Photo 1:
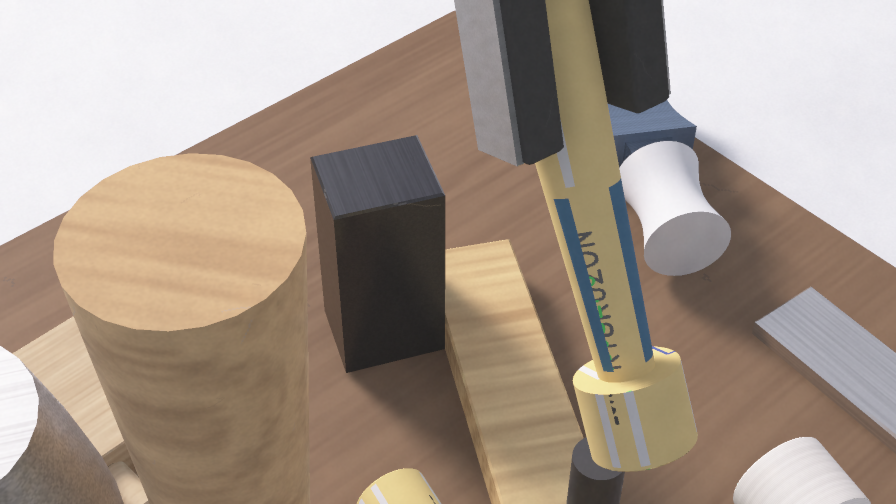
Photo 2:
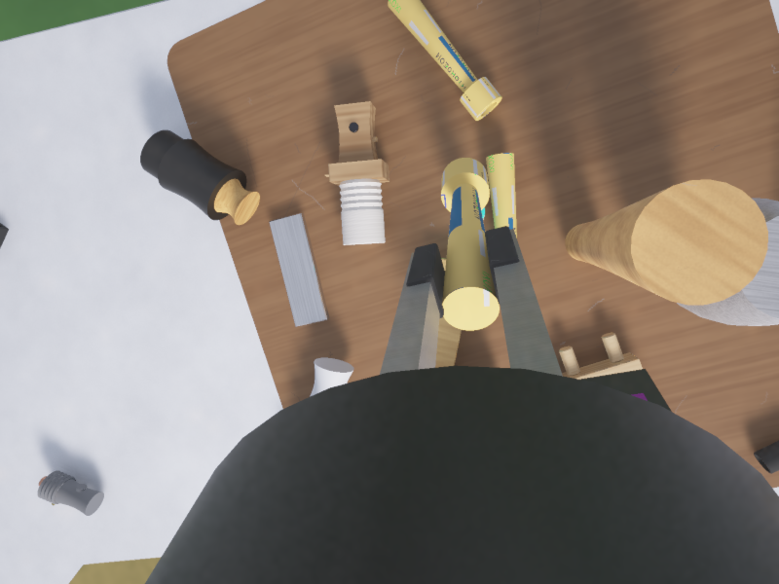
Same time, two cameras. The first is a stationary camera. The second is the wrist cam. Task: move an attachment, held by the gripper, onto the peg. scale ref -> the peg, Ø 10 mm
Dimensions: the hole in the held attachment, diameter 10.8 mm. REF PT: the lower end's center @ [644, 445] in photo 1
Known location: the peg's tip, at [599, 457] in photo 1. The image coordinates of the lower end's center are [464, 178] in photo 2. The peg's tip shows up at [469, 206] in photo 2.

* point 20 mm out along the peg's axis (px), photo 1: [609, 389]
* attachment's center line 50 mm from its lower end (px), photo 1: [578, 170]
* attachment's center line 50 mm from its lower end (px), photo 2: [467, 245]
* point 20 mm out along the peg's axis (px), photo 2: [468, 202]
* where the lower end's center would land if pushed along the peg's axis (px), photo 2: [465, 183]
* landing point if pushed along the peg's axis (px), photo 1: [635, 495]
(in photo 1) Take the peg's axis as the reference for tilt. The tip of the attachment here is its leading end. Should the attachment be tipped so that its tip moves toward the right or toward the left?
Its tip should move toward the left.
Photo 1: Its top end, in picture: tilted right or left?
left
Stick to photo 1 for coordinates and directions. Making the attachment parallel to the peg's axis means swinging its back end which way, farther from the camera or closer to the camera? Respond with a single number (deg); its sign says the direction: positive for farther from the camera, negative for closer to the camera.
-26
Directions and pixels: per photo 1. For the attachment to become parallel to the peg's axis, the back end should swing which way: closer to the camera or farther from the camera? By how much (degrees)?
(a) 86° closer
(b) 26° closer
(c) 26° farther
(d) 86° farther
b
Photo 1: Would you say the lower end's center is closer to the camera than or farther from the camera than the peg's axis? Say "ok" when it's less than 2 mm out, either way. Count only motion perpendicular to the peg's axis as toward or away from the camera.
closer
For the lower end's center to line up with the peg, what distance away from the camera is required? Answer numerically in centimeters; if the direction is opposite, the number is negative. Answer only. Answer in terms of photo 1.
+0.69
